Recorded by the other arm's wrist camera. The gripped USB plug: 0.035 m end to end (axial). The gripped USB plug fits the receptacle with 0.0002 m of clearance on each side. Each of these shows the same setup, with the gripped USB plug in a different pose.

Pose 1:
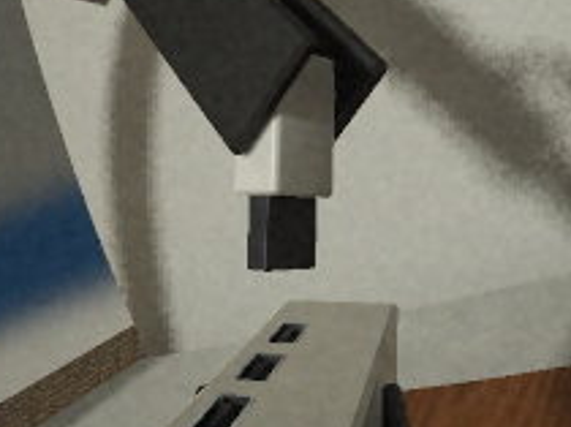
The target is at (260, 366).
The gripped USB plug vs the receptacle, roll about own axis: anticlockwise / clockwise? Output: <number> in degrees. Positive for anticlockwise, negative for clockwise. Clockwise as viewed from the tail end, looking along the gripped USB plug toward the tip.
-29

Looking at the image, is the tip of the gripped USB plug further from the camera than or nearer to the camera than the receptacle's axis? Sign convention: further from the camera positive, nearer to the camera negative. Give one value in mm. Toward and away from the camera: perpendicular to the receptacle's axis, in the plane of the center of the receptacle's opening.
2.1

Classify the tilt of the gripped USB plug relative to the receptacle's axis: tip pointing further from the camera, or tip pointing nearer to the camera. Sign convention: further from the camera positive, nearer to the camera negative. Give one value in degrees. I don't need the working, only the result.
-7
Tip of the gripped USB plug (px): (282, 269)
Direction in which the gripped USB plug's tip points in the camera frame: [-0.03, 1.00, -0.03]
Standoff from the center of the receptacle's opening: 16.3 mm

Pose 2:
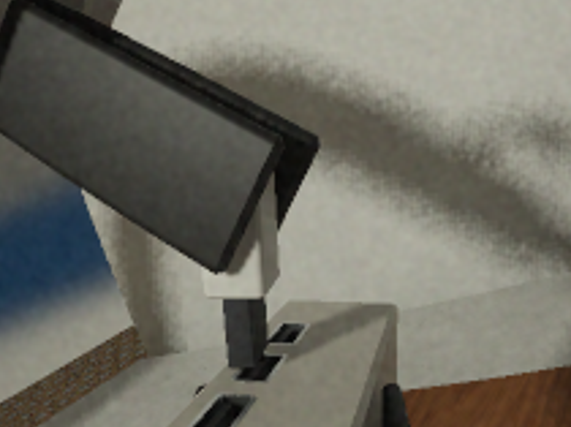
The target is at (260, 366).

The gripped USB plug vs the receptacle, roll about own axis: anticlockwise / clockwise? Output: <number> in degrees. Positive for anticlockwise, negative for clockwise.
5

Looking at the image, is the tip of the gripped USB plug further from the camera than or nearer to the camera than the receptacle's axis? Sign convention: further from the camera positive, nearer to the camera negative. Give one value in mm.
1.9

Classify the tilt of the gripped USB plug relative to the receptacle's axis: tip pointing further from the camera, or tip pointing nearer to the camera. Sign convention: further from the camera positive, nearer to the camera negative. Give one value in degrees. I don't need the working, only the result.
1
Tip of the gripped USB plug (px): (249, 355)
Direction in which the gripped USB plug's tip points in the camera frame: [0.04, 0.99, 0.13]
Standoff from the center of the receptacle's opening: 1.4 mm

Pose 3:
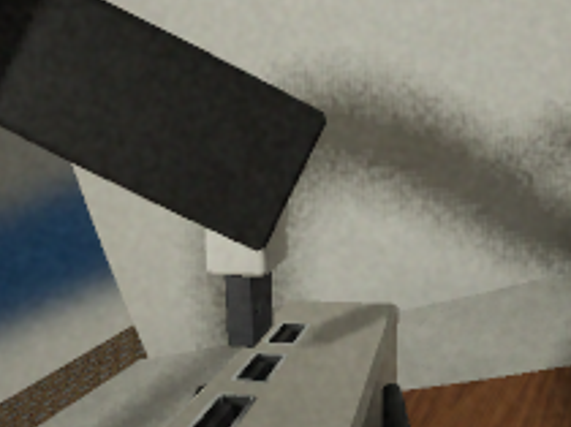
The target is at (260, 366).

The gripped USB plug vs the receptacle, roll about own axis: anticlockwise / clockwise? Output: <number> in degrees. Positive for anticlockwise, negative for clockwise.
1

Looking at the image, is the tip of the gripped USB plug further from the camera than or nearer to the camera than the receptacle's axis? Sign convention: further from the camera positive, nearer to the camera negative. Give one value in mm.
1.3

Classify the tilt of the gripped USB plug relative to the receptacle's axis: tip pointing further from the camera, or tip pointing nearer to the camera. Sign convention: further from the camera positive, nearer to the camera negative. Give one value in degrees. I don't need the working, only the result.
0
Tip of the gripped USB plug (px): (251, 336)
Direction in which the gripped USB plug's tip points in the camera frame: [0.01, 1.00, 0.10]
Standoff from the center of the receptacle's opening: 5.0 mm

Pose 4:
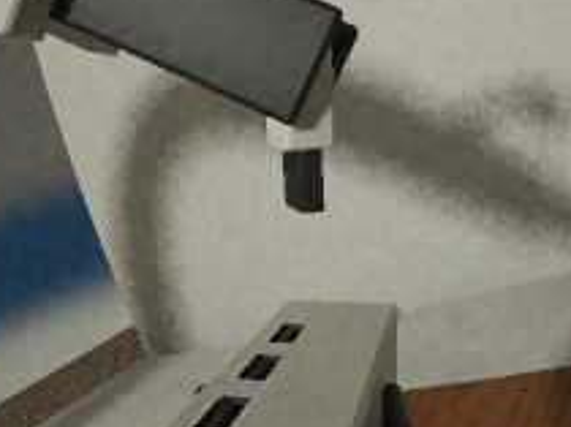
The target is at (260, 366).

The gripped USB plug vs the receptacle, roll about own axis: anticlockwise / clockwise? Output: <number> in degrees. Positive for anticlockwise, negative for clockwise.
30

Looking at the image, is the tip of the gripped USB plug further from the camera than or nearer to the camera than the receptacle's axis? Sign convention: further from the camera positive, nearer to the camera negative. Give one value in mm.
23.7

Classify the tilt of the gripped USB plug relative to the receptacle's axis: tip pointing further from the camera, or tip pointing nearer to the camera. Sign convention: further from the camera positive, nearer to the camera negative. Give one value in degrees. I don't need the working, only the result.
3
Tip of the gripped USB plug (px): (304, 208)
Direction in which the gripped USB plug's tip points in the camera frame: [0.05, 0.99, 0.16]
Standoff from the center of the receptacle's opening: 23.8 mm

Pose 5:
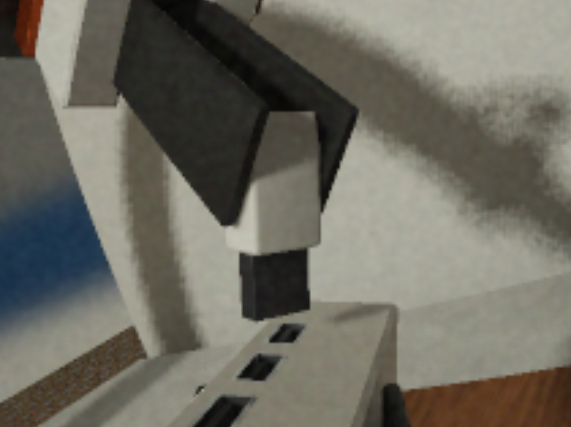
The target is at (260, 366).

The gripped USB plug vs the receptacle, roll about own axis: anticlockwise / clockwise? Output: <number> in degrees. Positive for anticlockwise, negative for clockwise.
-40

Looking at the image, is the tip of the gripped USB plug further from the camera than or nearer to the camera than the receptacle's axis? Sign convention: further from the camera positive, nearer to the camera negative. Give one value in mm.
8.9

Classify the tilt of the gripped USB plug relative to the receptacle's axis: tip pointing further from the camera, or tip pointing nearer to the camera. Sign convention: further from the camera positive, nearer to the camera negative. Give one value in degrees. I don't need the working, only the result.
0
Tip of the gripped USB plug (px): (276, 313)
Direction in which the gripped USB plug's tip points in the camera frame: [0.02, 1.00, 0.09]
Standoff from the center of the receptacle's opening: 6.7 mm

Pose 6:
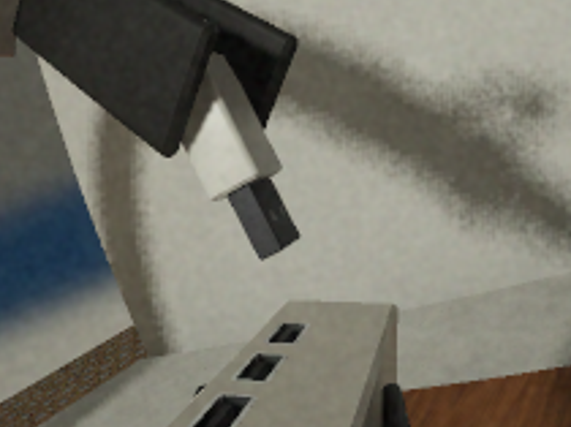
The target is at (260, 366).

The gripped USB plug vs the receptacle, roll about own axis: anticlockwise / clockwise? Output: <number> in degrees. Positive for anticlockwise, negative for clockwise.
-2

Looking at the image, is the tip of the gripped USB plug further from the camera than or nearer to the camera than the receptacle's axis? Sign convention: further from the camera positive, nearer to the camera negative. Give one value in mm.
5.1

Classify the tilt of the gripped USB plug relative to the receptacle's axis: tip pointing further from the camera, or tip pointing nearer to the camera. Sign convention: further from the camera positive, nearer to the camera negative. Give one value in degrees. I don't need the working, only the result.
-8
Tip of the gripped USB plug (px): (281, 248)
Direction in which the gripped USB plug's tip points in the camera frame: [0.46, 0.89, 0.02]
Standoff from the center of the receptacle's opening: 19.1 mm

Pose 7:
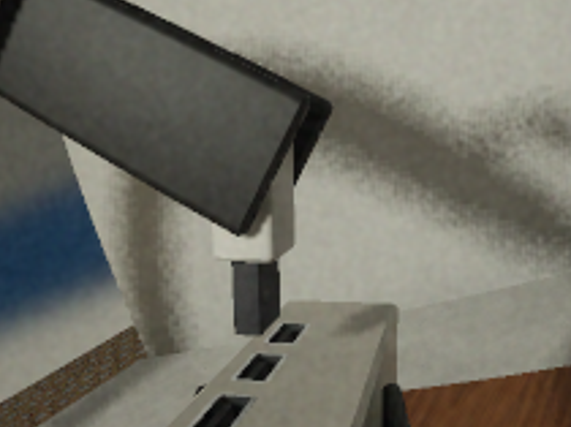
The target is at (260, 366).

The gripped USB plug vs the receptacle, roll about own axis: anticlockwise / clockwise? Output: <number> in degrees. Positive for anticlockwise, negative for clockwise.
0

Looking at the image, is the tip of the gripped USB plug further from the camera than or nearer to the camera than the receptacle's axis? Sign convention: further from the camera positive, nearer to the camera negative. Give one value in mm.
0.0

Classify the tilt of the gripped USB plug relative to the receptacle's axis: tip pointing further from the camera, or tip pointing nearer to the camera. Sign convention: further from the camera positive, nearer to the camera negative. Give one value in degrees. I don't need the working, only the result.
0
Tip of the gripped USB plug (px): (258, 325)
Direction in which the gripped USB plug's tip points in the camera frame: [0.01, 1.00, 0.10]
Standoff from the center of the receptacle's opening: 7.4 mm

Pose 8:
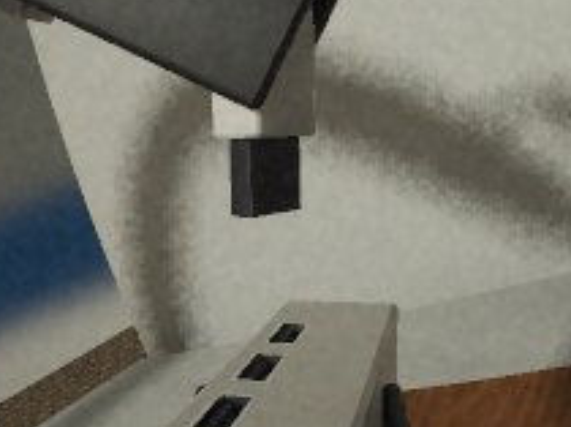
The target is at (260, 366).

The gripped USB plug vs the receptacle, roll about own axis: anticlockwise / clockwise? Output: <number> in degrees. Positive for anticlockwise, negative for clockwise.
-26

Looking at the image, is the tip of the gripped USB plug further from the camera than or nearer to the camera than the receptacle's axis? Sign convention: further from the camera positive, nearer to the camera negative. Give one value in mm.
-0.4

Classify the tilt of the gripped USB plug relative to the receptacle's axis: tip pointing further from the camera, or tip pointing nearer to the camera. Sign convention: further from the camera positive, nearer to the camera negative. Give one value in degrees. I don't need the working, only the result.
0
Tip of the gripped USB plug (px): (267, 212)
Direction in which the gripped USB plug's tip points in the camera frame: [0.02, 0.99, 0.11]
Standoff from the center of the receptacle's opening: 26.0 mm
